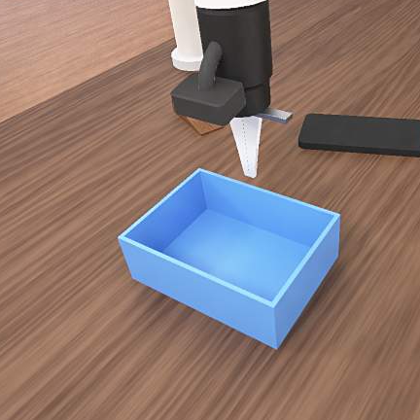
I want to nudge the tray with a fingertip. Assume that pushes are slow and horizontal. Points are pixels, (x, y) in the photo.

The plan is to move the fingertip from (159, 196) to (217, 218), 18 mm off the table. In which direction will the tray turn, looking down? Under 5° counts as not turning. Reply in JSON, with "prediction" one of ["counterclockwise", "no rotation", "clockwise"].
{"prediction": "clockwise"}
